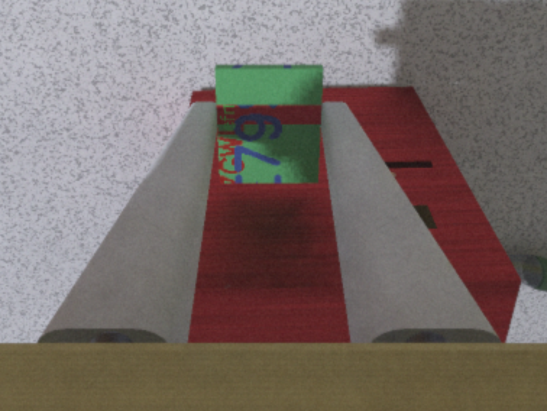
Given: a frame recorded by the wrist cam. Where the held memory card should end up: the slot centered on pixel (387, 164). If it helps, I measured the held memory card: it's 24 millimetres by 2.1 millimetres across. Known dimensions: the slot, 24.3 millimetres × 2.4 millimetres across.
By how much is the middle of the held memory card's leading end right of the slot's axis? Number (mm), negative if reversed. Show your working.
Leading end at (269, 180), slot at (387, 164)
Gap along the axis ≈ 3.1 mm
Pushed straight in, it lands at (269, 190)
Its miss has a component of 116.5 px left
Scale that way ≈ 3.93 px/mm
Offset = 116.5 / 3.93 = 29.6 mm
Answer: -29.6
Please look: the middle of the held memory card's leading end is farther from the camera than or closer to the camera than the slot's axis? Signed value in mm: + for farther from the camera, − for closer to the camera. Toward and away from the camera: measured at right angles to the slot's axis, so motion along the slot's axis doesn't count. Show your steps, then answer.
Leading end at (269, 180), slot at (387, 164)
Gap along the axis ≈ 3.1 mm
Pushed straight in, it lands at (269, 190)
Its miss has a component of 38.0 px closer to the camera
Scale that way ≈ 2.74 px/mm
Offset = 38.0 / 2.74 = 13.9 mm
Answer: -13.9
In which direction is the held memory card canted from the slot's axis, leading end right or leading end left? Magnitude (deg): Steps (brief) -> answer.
Leading end at (269, 180)
30 mm back along its center line: (269, 74)
If it were straight, that would be at (269, 74)
The difference has a component of 0.0 px left
At about 4.42 px/mm, that's 0.0 / 4.42 = 0.0 mm
Its tail end leans asin(0.0 / 30) = 0° that way
Answer: 0°
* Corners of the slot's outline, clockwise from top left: (341, 162), (431, 160), (434, 166), (342, 168)
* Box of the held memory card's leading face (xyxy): [220, 177, 318, 183]
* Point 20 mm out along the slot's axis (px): (394, 100)
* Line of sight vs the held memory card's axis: 48°
